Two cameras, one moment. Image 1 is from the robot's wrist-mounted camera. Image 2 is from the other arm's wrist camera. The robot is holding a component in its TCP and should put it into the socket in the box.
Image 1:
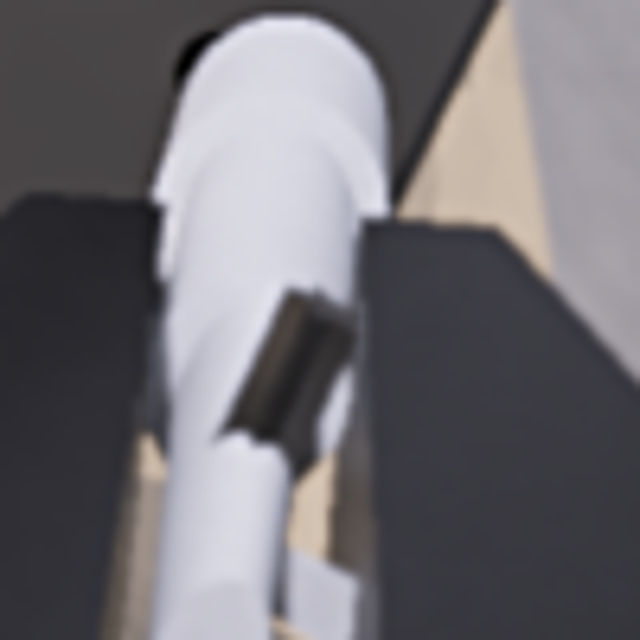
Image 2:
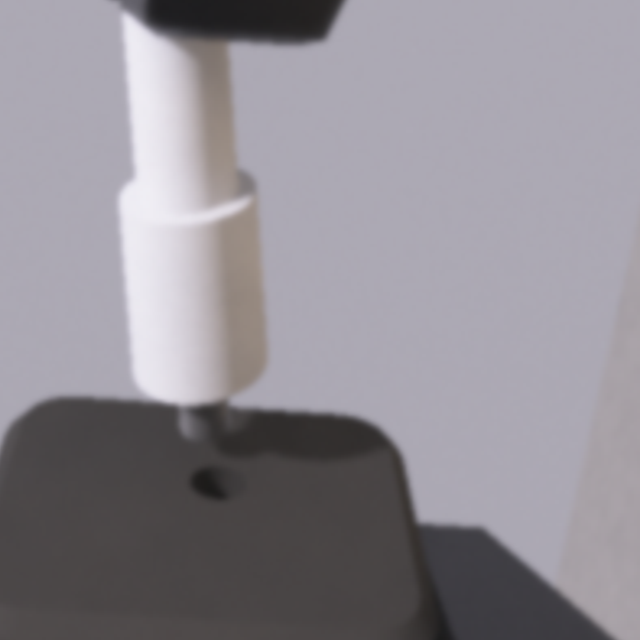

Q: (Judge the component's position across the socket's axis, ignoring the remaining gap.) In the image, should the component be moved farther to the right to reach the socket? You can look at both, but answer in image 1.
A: No
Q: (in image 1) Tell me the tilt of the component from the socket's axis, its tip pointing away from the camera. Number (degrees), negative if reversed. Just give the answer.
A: +10
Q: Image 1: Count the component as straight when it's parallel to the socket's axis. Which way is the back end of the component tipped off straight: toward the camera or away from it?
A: The back end is tipped toward the camera.
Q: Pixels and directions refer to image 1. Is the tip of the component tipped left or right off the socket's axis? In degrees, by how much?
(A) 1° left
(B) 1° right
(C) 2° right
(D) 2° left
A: C
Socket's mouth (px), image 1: x=214, y=72
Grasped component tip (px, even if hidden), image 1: x=286, y=100
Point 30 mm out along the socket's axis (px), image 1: x=179, y=371
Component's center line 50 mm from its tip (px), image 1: x=234, y=468
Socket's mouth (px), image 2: x=218, y=482
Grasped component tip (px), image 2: x=206, y=426
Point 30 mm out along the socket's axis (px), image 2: x=251, y=117
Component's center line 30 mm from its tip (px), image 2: x=180, y=84
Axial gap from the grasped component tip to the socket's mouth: 2.4 mm
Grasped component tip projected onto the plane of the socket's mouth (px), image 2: x=203, y=454
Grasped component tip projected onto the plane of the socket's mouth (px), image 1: x=287, y=81
